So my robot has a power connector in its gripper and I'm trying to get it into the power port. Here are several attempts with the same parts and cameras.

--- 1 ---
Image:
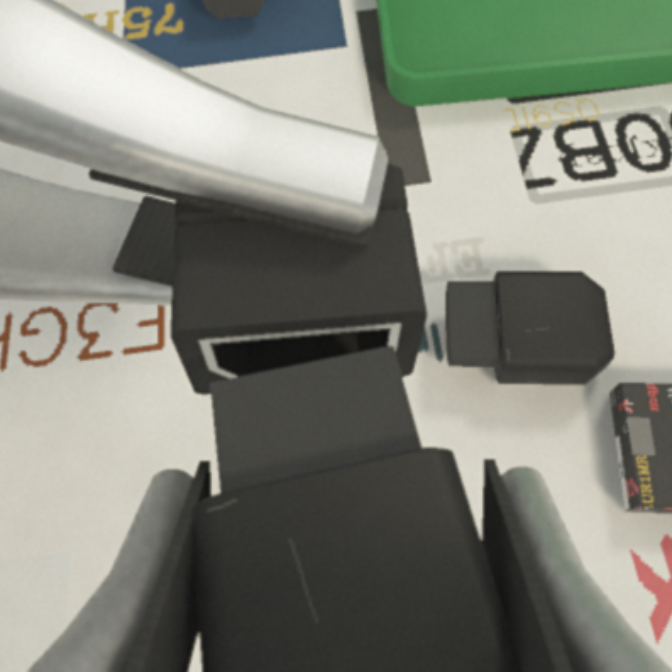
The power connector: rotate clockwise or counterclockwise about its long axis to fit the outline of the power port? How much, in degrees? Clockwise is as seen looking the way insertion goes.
1 degree clockwise
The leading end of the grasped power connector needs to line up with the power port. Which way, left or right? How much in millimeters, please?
0.2 mm left
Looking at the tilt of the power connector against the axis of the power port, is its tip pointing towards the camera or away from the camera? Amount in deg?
7 degrees away
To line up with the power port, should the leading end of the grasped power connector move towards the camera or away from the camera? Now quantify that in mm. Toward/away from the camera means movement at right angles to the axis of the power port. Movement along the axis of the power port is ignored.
2.1 mm away
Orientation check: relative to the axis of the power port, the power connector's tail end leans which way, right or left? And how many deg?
6 degrees right
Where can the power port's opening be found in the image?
[302, 356]

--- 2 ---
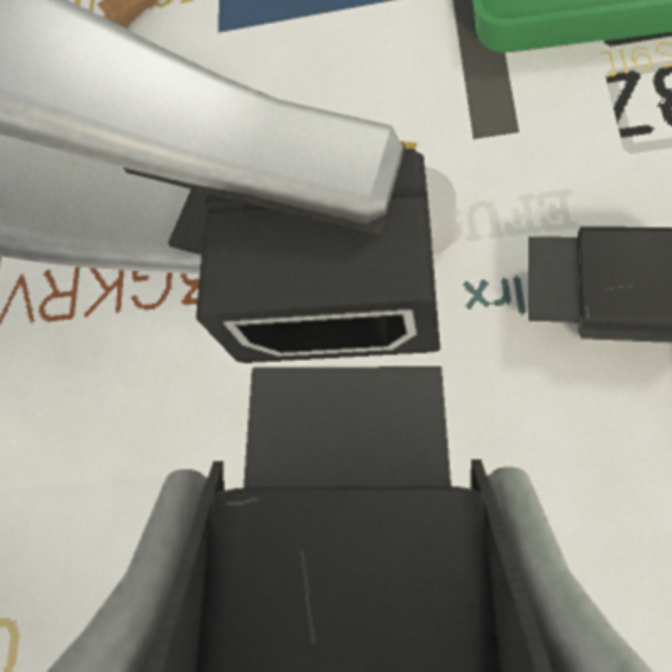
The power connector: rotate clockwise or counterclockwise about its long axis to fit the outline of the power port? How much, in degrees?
8 degrees counterclockwise
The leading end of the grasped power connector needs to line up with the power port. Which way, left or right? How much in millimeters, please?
2.7 mm left
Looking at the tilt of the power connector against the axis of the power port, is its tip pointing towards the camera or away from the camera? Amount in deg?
5 degrees away
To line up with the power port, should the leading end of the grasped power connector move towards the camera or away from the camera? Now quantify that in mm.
8.5 mm away
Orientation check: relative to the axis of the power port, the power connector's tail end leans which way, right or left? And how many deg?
1 degree left
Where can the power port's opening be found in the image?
[326, 335]

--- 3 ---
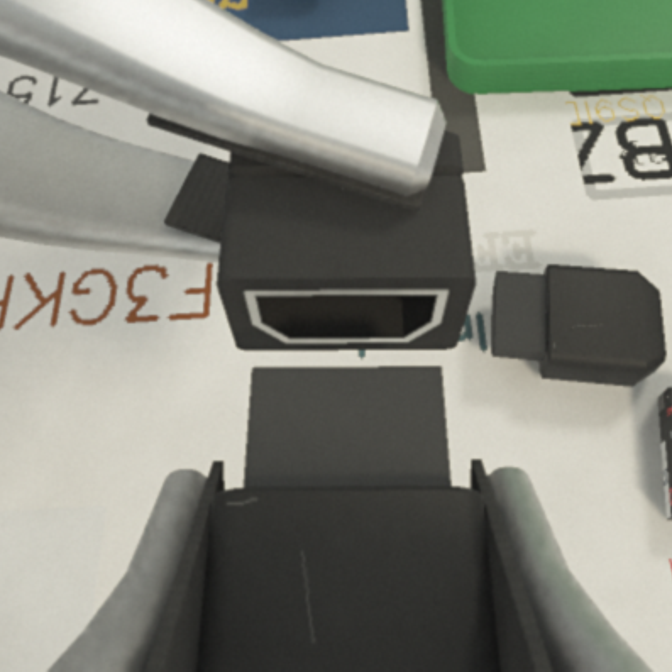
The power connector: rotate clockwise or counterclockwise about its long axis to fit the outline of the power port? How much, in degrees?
0 degrees
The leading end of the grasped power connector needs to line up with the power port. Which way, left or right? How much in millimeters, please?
0.0 mm
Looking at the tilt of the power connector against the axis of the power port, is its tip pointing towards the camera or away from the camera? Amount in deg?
0 degrees
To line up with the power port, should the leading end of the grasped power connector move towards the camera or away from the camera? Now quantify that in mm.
0.0 mm
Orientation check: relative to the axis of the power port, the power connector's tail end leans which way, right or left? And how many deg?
0 degrees
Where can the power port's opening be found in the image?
[346, 317]

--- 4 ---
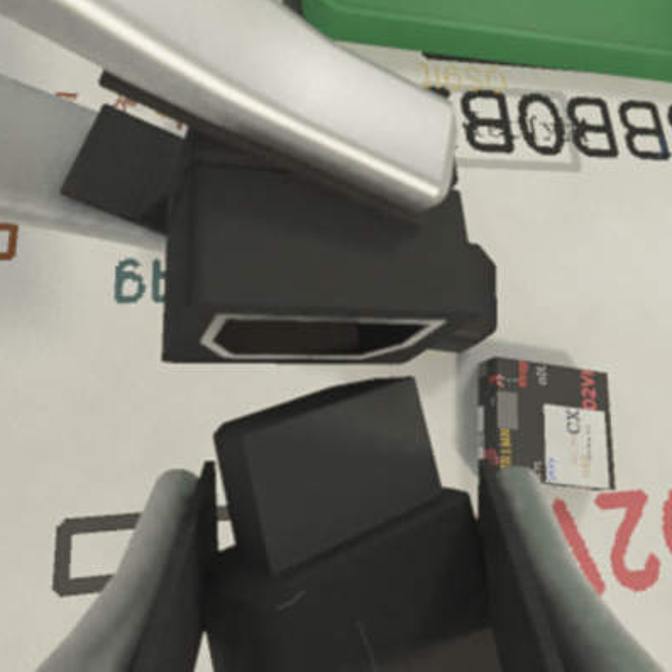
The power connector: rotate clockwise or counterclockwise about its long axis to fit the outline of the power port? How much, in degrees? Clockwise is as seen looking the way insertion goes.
10 degrees counterclockwise
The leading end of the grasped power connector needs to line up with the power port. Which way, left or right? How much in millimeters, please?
1.5 mm right
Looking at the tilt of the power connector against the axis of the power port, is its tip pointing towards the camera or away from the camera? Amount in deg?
18 degrees towards
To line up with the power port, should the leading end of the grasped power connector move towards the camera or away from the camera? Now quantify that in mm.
5.5 mm towards
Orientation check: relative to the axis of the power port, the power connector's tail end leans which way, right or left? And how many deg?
10 degrees right
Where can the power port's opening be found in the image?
[314, 339]

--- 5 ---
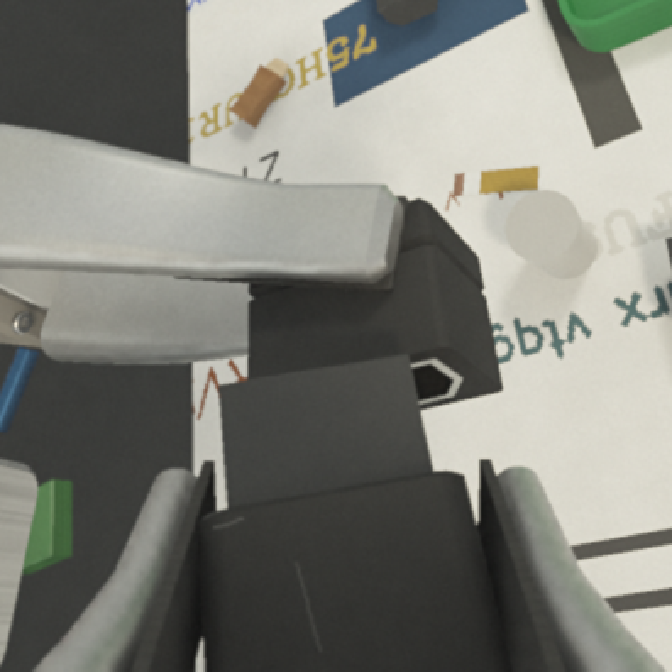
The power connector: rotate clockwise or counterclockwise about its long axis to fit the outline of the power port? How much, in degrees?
29 degrees counterclockwise
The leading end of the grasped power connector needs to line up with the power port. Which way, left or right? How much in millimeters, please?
8.3 mm right
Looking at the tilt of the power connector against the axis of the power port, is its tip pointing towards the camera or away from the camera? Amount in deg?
1 degree towards
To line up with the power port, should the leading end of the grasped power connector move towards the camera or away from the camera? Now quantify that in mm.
16.3 mm away
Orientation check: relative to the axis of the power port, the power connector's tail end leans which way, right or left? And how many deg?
6 degrees right
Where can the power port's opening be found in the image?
[377, 394]

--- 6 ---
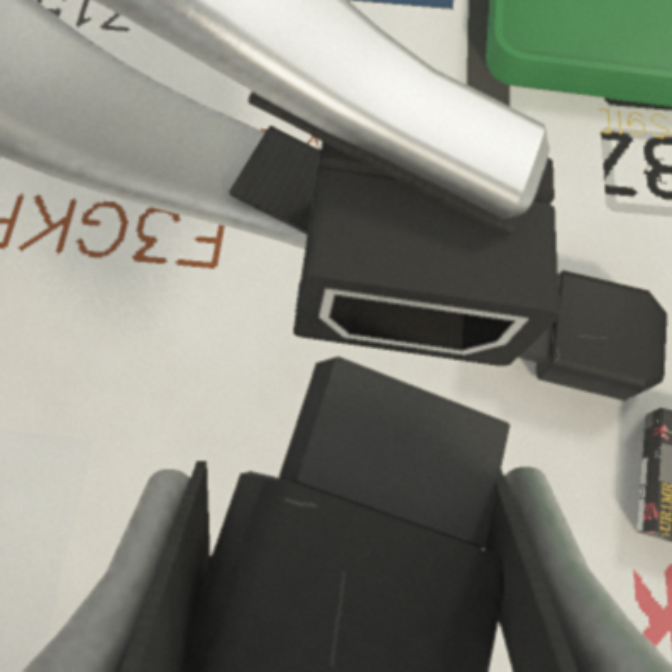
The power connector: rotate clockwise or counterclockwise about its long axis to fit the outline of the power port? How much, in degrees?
15 degrees counterclockwise
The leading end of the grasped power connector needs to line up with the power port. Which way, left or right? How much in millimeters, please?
1.0 mm right
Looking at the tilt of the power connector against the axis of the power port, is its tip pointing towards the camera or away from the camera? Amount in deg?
6 degrees towards
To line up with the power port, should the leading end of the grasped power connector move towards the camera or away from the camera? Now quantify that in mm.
3.0 mm away
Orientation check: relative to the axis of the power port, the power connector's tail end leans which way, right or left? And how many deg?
11 degrees left
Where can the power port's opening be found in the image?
[415, 325]

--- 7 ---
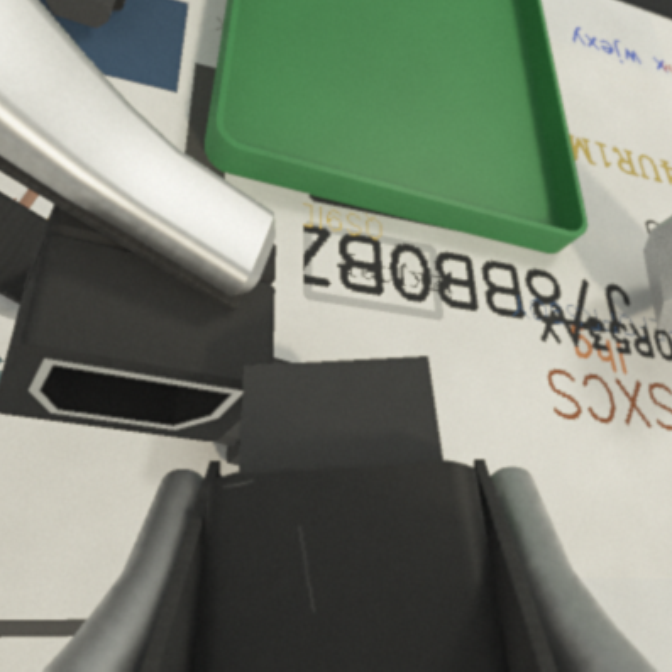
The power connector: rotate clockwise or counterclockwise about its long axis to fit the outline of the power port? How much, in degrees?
28 degrees clockwise
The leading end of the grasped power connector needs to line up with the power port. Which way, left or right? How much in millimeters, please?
26.6 mm left
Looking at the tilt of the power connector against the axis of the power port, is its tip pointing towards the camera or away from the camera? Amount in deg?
5 degrees away
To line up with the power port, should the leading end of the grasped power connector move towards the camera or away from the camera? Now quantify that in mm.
7.6 mm away
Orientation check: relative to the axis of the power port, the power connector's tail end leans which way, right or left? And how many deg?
0 degrees
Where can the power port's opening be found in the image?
[131, 399]

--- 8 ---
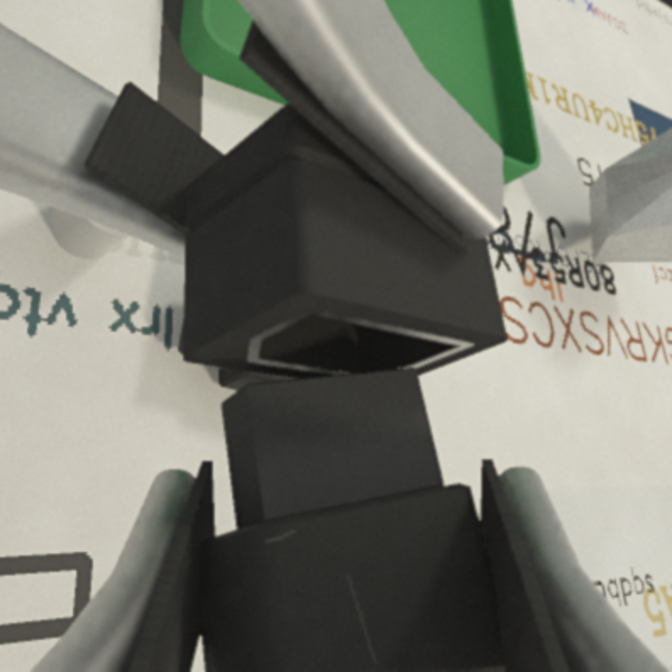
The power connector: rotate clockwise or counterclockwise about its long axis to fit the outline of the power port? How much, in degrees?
13 degrees clockwise
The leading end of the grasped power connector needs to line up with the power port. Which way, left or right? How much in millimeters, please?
5.0 mm right
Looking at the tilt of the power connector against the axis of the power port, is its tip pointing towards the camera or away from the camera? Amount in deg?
5 degrees towards
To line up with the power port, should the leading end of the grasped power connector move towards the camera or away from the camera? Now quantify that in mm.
7.7 mm towards
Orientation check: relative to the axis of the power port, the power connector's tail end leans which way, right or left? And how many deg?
6 degrees right
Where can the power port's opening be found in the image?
[350, 350]
